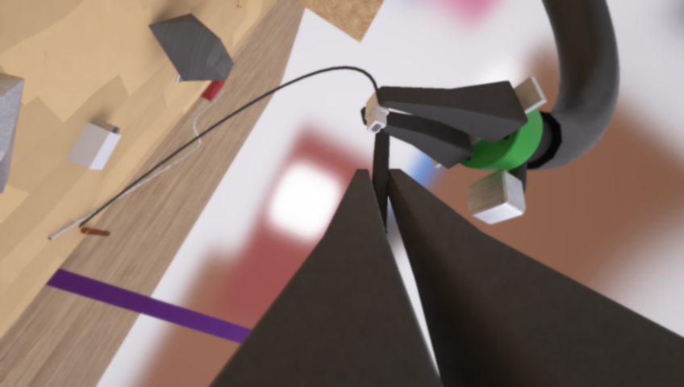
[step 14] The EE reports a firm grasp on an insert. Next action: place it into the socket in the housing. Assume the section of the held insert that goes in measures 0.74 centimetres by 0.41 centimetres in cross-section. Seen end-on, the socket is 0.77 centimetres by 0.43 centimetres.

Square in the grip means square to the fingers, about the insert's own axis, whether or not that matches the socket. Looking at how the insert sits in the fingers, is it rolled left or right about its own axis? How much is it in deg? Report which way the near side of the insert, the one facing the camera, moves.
Unclear from this view: probably between 19.0 degrees left and 10.0 degrees right. I'd look again from closer, or from another side.

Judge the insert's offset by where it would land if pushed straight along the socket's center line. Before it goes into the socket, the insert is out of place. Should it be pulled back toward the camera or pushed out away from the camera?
Pushed out

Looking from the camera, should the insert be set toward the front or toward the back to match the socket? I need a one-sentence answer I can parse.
It should be set toward the back.

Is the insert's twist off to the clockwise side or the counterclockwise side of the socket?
counterclockwise

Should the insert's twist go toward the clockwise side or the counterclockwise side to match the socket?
clockwise
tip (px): (382, 130)
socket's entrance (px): (376, 127)
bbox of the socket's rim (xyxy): [371, 123, 381, 131]
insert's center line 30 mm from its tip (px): (379, 186)
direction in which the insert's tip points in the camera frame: [0.10, -0.90, 0.43]
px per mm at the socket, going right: 1.7
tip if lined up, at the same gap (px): (374, 161)
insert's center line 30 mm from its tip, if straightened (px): (380, 185)
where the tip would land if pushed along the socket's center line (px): (383, 93)
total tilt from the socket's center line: 2.0 degrees
